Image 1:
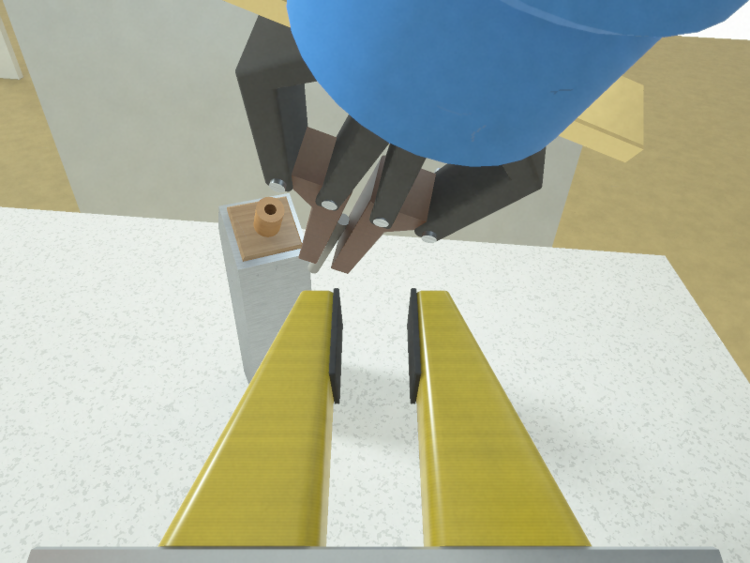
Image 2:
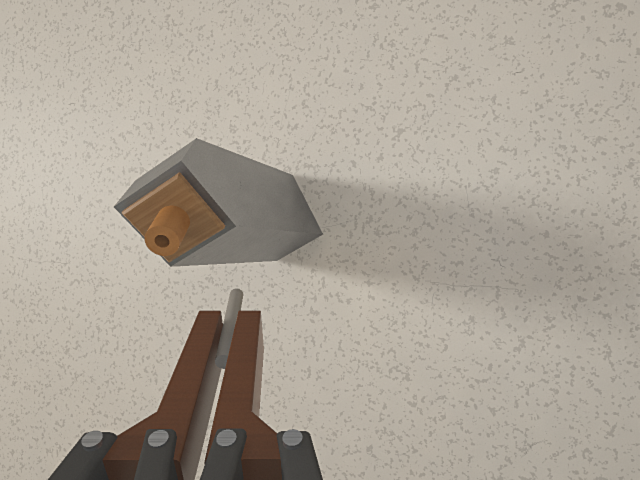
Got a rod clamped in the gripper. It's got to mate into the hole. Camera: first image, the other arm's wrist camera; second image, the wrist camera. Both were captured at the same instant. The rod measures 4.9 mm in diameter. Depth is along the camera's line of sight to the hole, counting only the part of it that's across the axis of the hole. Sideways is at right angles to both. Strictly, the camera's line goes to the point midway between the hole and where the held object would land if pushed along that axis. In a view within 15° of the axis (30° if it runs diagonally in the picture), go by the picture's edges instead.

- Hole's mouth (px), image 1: x=270, y=209
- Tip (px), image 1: x=313, y=268
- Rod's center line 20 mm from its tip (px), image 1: x=326, y=246
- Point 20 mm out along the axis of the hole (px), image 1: x=275, y=186
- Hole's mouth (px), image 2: x=162, y=241
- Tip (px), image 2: x=236, y=294
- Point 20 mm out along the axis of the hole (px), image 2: x=144, y=272
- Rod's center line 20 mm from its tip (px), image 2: x=230, y=323
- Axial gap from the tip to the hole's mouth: 2 mm
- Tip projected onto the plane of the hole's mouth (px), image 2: x=237, y=290
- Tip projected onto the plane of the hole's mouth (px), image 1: x=312, y=270

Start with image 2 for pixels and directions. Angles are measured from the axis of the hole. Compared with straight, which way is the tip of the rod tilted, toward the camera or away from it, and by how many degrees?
Away from the camera, 8°

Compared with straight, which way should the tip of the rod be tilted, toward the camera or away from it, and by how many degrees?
Toward the camera, 8°

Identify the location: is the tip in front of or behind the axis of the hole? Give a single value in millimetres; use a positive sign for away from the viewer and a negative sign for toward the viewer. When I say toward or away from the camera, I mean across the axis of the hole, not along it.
9

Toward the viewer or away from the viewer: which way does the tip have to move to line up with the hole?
Toward

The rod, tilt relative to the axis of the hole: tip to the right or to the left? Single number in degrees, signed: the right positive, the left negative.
0
